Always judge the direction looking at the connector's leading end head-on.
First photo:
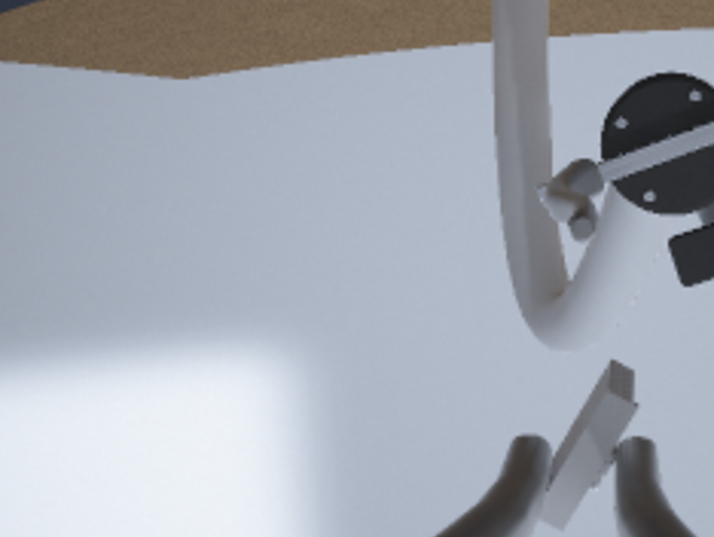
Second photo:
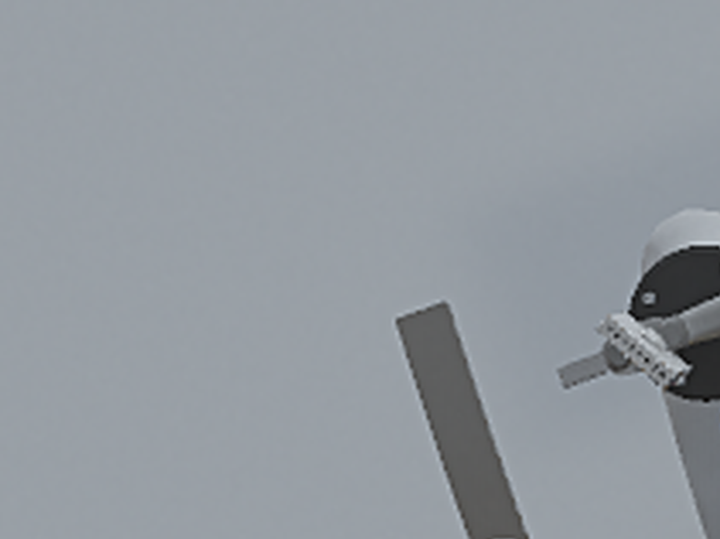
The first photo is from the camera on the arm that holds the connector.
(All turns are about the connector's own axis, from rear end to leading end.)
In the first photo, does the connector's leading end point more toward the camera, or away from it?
away
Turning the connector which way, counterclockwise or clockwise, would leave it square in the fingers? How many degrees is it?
clockwise, 29°
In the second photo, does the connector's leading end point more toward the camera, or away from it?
toward
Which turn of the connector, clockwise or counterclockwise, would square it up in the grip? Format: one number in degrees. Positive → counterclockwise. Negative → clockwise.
-29
